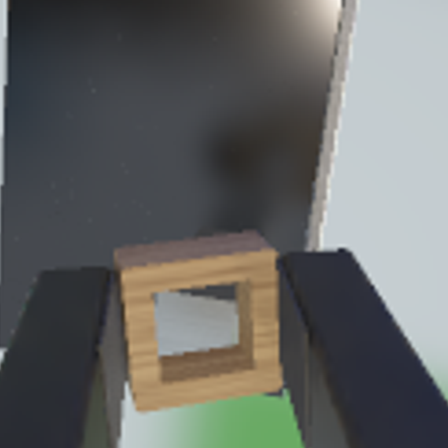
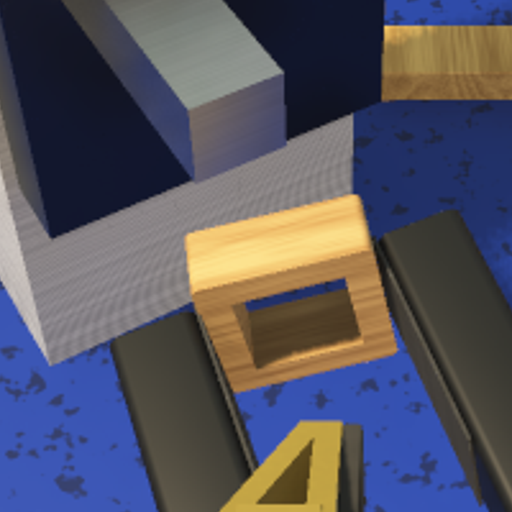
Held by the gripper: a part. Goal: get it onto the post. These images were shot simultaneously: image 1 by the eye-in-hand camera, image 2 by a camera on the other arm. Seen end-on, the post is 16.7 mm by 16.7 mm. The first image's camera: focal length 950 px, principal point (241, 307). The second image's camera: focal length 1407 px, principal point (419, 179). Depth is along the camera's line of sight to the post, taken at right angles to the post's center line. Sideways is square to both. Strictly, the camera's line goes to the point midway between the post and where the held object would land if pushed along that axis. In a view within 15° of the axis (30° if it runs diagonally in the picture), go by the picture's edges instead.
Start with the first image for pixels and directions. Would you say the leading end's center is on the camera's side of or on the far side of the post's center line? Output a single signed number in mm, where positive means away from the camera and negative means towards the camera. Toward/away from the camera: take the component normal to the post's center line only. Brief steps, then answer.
The first image: leading end at (192, 308), post at (191, 333)
The second image: leading end at (289, 267), post at (239, 129)
Let g be the gap along the axis, d the offset away from the first image's camera, and s the offset to the right in the first image
s ≈ -2.2 mm
In the first image it looks -4.1 mm out along the axis: 0.39 g + 0.92 d + 0.01 s = -4.1
In the second image it looks 21.9 mm out along the axis: 0.77 g - 0.46 d - 0.44 s = 21.9
Solving: g = 19.6 mm, d = -12.7 mm
Answer: -12.7
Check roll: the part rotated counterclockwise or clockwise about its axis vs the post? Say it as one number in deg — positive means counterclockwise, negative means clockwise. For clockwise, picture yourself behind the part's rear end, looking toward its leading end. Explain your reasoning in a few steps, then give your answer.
Across its leading end, its midline runs from (119, 318) to (262, 298)
Matched to the post, that would run from (119, 306) to (262, 310)
So it's rolled about 10° counterclockwise
Answer: 10
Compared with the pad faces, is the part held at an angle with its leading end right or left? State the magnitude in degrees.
10° left
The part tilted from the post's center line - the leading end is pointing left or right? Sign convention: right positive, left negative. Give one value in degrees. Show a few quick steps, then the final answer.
Leading end at (192, 308)
10 mm back along its center line: (203, 329)
If it were straight, that would be at (182, 327)
The difference has a component of 19.9 px right
At about 5.68 px/mm, that's 19.9 / 5.68 = 3.5 mm
Its rear end leans asin(3.5 / 10) = 20° that way, so its leading end points left
Answer: -20
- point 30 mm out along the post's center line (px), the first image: (161, 391)
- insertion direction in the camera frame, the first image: [0.13, -0.32, 0.94]
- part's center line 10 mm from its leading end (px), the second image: (298, 317)
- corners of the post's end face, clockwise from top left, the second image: (188, 110), (283, 72), (286, 146), (196, 184)
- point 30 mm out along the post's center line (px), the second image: (336, 252)
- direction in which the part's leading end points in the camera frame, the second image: [-0.20, -0.72, 0.66]
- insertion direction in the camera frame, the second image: [-0.55, -0.63, 0.55]
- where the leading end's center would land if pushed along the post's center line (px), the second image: (230, 188)
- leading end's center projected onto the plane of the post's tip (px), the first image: (209, 277)
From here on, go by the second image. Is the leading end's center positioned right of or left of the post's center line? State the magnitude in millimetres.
7.0 mm left
